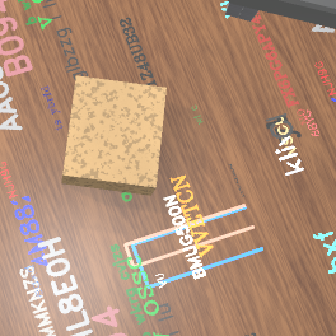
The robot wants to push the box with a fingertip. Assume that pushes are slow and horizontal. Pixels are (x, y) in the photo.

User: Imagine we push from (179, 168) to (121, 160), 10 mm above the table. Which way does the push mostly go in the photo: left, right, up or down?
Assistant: left

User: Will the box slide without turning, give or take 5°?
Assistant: No
